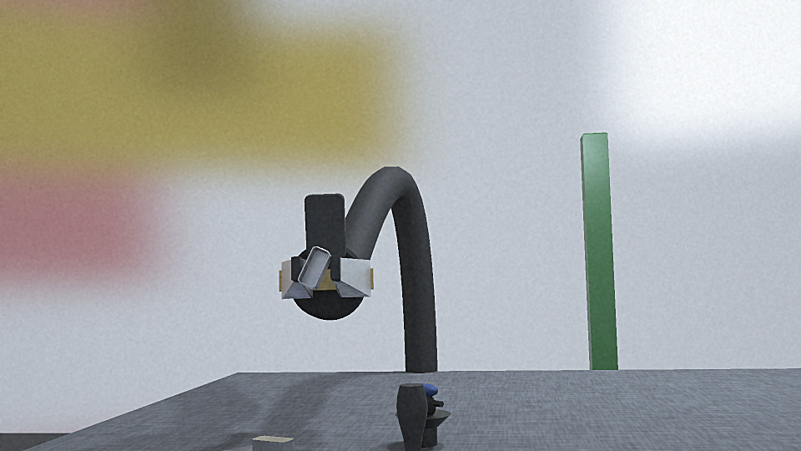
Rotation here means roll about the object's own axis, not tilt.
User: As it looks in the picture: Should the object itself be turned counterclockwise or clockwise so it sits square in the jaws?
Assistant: Counterclockwise
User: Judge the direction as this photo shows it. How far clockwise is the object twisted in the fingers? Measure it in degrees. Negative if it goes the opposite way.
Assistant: +26
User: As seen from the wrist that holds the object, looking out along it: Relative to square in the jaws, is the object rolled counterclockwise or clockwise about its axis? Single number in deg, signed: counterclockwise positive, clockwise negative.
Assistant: +26
